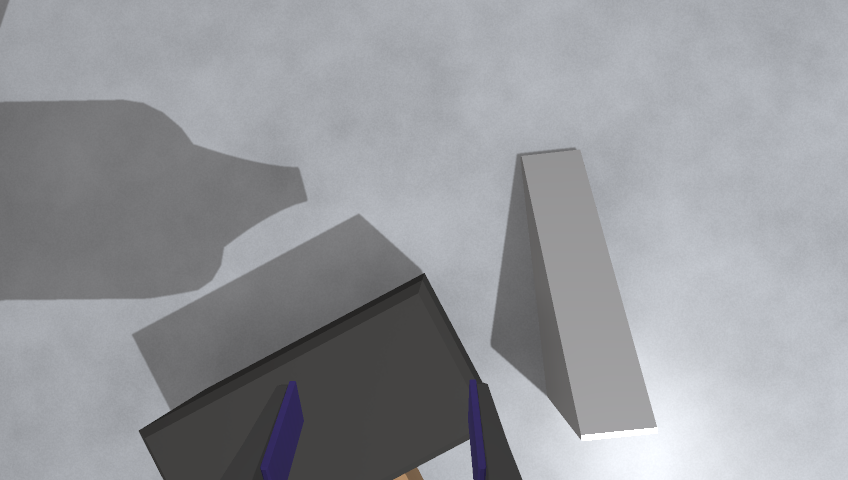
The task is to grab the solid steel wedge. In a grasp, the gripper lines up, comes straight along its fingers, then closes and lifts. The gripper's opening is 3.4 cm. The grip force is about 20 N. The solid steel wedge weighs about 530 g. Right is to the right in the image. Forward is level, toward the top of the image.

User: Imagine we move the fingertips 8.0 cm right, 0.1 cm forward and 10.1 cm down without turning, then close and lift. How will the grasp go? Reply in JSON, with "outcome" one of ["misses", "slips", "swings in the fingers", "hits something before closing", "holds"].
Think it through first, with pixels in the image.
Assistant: Open fingertips: [561, 321] and [644, 320]
Their height above the table: 1.0 cm
Way in: a finger hits the solid steel wedge at [590, 418].
Answer: {"outcome": "hits something before closing"}

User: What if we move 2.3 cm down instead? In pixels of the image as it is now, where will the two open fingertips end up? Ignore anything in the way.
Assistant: [325, 371] and [461, 370]

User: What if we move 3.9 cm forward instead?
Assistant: [301, 209] and [468, 207]
